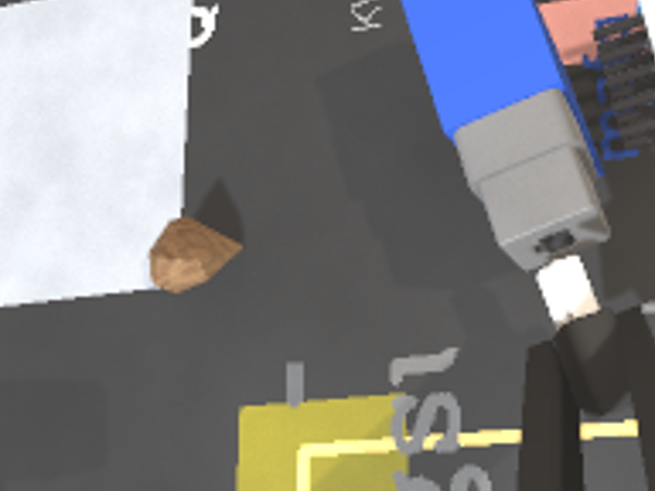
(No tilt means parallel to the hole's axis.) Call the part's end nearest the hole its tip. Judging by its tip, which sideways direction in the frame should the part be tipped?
Right
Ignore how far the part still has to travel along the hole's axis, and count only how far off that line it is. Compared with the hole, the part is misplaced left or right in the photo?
Left
